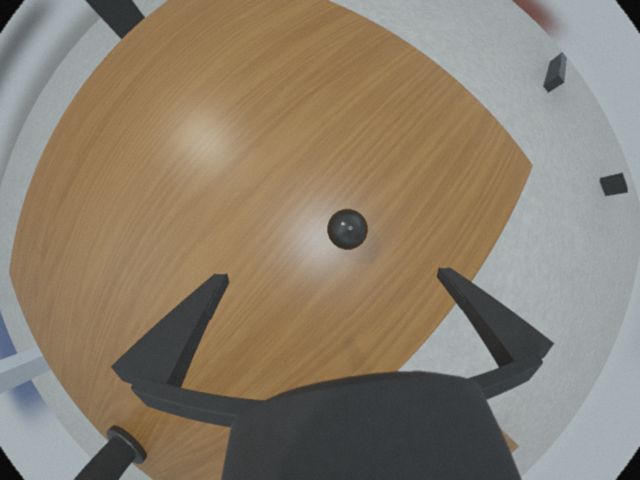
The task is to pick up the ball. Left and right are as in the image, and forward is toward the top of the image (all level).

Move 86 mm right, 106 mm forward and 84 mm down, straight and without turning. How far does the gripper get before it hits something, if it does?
All the way

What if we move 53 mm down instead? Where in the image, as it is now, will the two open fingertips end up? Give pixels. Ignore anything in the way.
(254, 267) and (403, 263)

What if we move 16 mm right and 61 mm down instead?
(278, 266) and (418, 262)

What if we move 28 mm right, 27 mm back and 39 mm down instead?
(291, 310) and (442, 300)

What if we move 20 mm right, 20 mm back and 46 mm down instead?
(280, 297) and (429, 290)

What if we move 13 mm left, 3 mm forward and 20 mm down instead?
(220, 267) and (403, 263)

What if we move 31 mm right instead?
(288, 279) and (480, 269)

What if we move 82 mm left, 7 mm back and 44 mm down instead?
(156, 273) and (289, 276)

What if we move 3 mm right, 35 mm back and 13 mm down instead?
(245, 333) and (427, 325)
